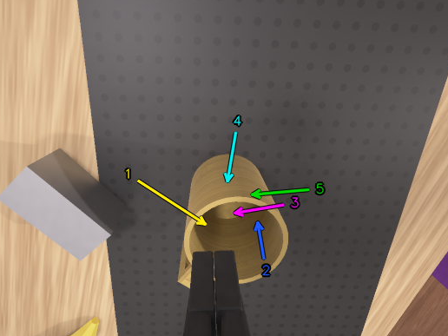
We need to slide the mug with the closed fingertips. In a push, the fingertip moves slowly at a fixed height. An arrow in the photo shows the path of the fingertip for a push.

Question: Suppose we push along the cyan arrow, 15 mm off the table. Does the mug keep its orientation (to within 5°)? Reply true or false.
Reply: true
